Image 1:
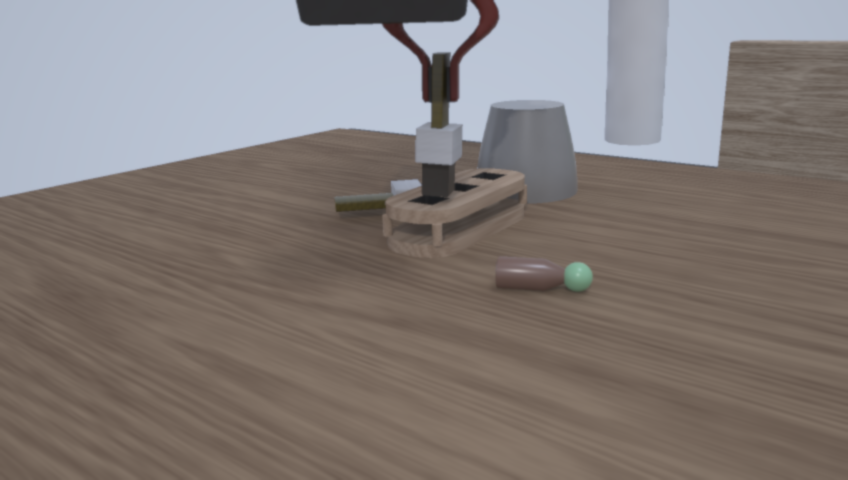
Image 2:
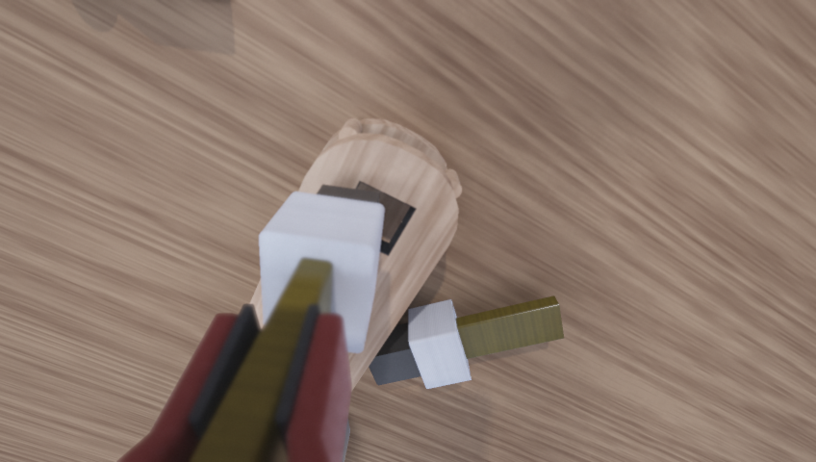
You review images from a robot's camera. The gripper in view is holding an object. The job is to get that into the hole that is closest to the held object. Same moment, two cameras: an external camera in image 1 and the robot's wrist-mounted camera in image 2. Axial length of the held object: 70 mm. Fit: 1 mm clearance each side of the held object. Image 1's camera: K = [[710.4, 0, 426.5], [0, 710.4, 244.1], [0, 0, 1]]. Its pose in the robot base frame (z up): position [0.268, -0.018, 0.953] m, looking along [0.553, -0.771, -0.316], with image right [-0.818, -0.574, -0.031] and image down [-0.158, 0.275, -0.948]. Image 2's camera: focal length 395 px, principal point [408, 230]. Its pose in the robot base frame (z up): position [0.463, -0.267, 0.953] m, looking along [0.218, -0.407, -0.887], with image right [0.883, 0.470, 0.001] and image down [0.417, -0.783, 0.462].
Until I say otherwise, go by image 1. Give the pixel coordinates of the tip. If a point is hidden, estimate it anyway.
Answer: [438, 193]
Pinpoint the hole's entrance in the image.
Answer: [428, 199]
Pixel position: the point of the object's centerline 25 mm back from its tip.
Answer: [439, 144]
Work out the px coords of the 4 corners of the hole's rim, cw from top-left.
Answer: [407, 201], [424, 194], [449, 198], [432, 205]
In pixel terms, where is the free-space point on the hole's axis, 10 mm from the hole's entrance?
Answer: [427, 181]
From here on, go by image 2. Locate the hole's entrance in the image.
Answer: [374, 220]
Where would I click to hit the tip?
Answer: [349, 212]
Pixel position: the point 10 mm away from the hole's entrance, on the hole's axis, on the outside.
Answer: [371, 238]
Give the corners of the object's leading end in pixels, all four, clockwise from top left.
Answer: [324, 184], [378, 192], [373, 239], [322, 232]
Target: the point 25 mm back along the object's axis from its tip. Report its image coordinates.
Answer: [327, 267]
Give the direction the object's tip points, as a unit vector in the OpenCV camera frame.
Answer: [0.05, -0.47, 0.88]
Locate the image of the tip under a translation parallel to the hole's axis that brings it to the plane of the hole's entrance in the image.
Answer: [352, 205]
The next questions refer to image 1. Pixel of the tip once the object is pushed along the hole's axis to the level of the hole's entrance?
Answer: [438, 202]
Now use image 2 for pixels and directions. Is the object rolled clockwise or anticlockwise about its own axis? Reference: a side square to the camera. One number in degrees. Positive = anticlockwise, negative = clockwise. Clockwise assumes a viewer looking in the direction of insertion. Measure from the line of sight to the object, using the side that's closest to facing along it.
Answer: +16
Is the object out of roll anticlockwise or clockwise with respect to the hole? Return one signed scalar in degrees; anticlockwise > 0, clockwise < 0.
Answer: +20
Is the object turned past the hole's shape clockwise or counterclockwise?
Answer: counterclockwise
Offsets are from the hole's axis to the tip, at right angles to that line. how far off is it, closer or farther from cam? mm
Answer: closer, 2.7 mm
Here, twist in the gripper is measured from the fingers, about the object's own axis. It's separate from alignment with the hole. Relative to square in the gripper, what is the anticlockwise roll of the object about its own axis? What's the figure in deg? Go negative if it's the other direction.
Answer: -8
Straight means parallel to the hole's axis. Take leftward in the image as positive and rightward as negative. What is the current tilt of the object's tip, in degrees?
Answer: -3°
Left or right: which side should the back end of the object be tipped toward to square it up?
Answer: Right
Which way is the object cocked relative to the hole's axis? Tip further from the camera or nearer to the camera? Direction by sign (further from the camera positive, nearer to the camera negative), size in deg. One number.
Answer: -1
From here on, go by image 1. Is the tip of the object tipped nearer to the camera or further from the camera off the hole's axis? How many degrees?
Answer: 0 deg
